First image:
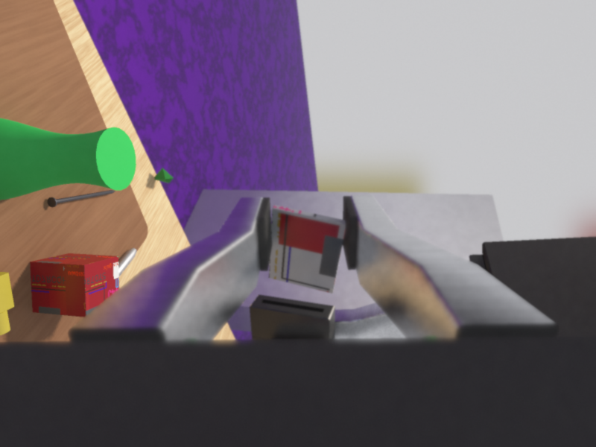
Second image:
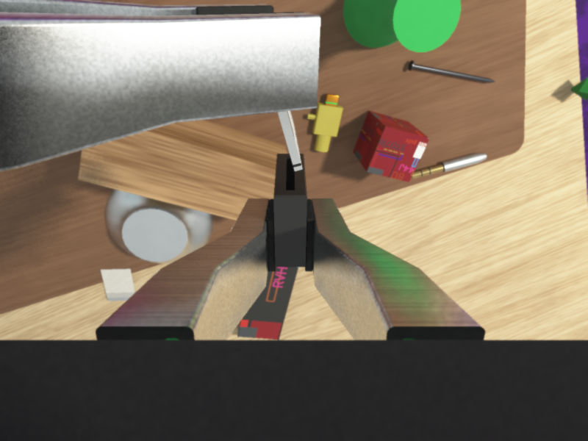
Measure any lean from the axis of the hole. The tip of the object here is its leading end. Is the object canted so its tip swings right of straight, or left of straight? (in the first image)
Left
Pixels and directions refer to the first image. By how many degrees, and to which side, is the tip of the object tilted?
6° to the left
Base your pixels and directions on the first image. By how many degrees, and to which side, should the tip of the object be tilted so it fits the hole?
6° to the right
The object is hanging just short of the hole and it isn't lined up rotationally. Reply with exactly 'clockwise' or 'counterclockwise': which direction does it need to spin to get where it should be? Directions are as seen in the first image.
clockwise
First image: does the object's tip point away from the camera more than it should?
yes
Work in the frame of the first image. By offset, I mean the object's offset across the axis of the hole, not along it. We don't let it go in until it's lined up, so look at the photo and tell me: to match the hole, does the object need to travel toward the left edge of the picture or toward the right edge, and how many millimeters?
Toward the left edge, 4 mm
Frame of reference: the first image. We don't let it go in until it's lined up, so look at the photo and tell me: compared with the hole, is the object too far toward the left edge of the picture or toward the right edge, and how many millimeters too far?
Toward the right edge, 4 mm
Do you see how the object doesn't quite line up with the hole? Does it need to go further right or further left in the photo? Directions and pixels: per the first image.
It needs to go further left.
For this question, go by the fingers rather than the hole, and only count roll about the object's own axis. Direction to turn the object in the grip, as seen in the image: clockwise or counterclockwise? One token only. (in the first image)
counterclockwise
